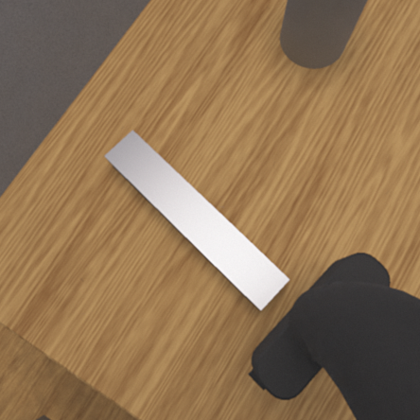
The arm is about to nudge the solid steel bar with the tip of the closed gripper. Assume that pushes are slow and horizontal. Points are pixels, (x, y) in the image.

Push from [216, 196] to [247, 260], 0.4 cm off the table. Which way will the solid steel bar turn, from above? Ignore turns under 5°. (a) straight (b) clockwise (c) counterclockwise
b
